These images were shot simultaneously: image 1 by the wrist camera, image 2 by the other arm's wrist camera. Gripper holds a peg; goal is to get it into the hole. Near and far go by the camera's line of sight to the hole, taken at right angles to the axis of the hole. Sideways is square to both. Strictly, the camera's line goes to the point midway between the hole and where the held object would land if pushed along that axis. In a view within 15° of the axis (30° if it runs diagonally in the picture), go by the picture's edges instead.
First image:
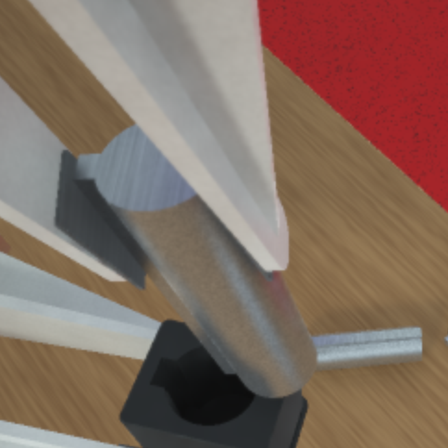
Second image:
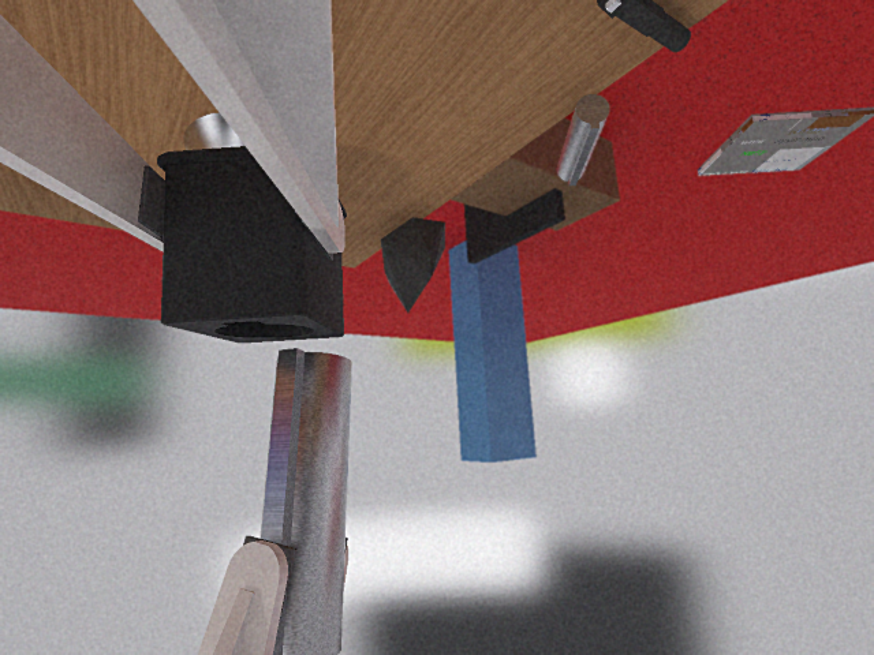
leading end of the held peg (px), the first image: (278, 361)
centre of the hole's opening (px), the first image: (212, 383)
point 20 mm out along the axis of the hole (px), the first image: (195, 344)
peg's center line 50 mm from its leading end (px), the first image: (193, 217)
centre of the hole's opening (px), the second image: (266, 331)
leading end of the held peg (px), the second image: (315, 362)
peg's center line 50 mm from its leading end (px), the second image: (300, 586)
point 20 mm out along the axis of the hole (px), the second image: (266, 422)
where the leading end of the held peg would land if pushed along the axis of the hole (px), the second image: (314, 337)
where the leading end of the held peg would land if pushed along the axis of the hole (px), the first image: (280, 373)
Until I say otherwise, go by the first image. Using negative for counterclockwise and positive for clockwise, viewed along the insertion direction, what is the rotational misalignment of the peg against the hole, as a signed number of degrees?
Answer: -13°
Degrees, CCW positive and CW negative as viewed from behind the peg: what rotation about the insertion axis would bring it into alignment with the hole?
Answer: -13°
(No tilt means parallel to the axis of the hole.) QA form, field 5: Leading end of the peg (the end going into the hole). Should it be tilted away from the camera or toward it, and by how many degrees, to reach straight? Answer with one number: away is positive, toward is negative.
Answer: 5°
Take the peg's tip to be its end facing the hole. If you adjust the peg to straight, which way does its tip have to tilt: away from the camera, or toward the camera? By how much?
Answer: Away from the camera, 5 degrees
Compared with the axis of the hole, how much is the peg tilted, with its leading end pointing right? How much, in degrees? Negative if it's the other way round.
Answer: 10
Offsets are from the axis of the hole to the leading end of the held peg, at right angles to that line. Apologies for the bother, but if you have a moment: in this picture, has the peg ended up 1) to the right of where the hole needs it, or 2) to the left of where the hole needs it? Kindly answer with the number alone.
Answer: 1
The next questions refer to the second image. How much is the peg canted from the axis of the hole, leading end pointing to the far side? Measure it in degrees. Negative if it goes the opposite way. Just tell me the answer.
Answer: 10
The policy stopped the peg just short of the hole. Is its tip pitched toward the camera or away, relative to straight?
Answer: Its tip is pitched away from the camera.
